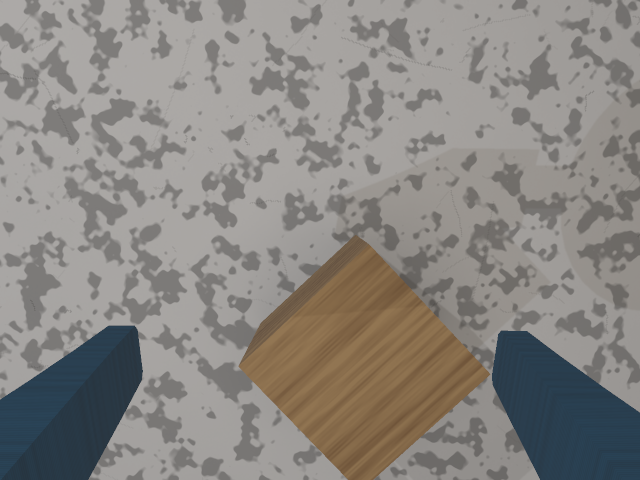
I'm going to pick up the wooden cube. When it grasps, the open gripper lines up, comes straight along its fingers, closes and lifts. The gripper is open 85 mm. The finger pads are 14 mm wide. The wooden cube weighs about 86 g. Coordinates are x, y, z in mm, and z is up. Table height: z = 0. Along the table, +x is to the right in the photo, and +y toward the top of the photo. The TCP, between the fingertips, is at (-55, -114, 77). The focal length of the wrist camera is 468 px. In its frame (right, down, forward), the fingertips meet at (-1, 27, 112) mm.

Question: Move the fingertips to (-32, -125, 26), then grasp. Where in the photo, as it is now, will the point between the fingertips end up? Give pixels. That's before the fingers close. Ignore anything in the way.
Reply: (385, 339)

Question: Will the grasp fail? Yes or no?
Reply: Yes

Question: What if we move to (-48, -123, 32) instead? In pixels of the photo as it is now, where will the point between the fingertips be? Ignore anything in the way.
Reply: (340, 337)

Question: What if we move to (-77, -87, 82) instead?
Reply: (219, 240)

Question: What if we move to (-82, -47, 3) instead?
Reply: (250, 125)

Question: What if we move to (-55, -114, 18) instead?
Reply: (318, 303)

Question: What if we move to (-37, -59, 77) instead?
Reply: (395, 119)

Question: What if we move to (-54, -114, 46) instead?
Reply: (323, 323)

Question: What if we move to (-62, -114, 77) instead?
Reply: (291, 351)
